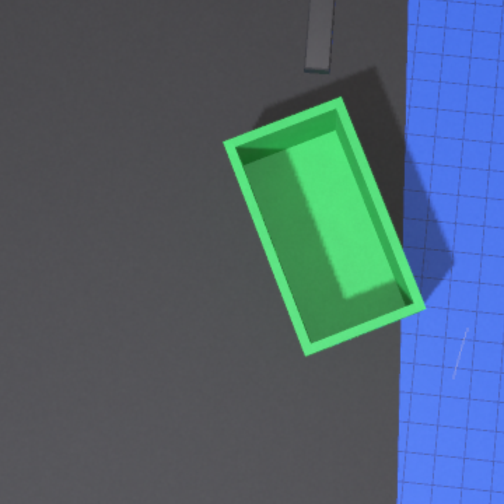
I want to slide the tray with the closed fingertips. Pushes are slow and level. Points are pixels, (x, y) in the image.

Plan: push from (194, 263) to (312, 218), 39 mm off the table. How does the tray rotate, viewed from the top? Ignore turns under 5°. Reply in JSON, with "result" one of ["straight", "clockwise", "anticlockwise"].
{"result": "clockwise"}
